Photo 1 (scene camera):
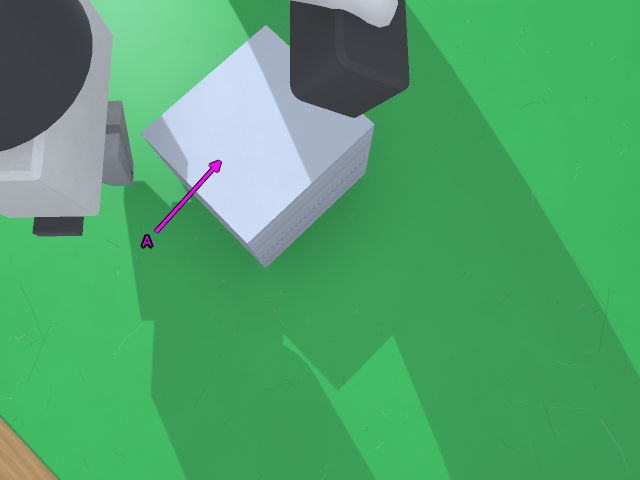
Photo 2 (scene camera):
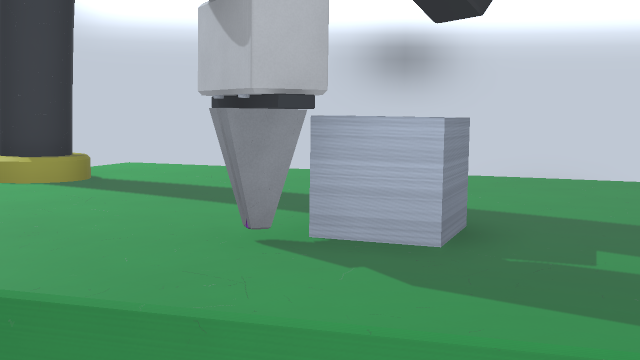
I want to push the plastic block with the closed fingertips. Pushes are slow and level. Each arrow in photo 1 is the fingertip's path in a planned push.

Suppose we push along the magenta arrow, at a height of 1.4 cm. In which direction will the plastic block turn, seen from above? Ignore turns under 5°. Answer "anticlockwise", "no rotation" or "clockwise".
clockwise
